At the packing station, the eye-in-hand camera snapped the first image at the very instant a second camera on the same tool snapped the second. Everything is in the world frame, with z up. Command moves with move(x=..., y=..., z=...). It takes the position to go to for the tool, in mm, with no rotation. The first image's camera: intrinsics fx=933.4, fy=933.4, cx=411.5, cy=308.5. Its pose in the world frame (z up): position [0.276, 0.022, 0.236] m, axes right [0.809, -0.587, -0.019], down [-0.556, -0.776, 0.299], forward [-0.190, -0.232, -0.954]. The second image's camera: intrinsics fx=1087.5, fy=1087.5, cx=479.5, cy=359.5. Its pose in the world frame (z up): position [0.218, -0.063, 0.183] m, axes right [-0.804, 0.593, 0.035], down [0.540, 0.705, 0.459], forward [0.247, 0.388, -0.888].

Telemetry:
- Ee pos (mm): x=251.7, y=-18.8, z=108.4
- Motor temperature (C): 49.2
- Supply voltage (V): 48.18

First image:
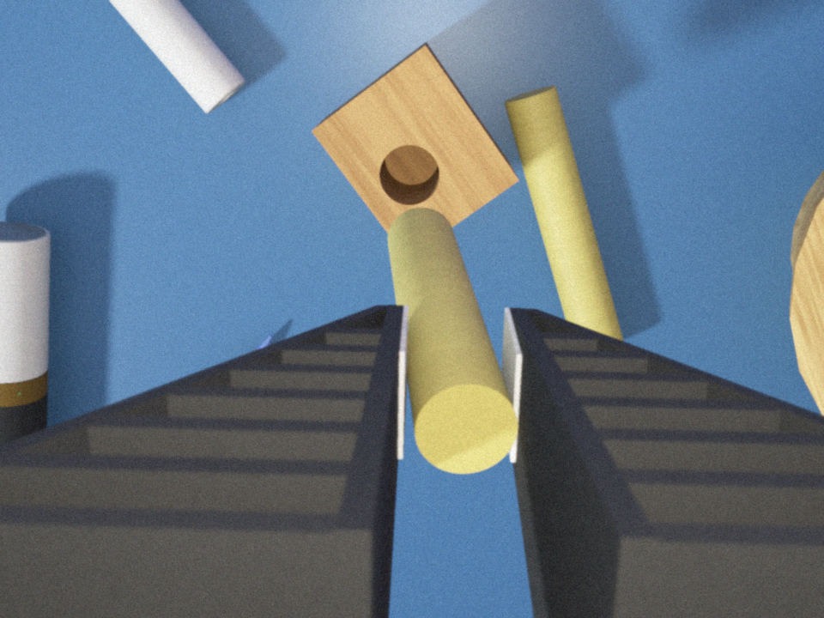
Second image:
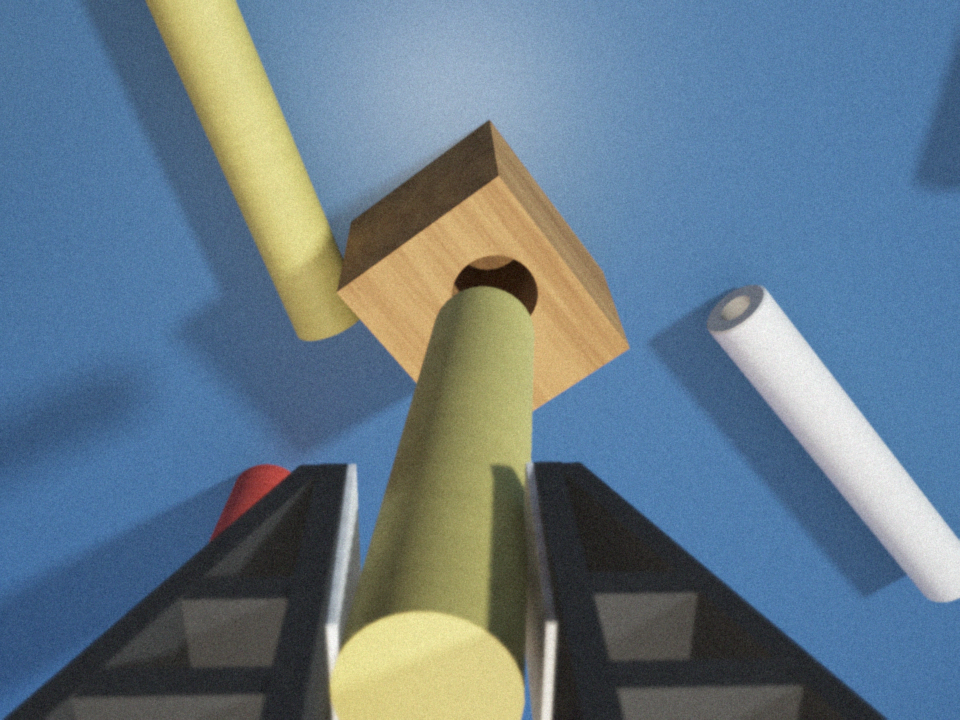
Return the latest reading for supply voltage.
48.18 V

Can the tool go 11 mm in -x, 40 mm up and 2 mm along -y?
move(x=240.7, y=-20.8, z=148.4)

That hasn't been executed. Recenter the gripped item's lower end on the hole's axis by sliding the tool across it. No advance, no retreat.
move(x=253.9, y=-10.9, z=108.4)
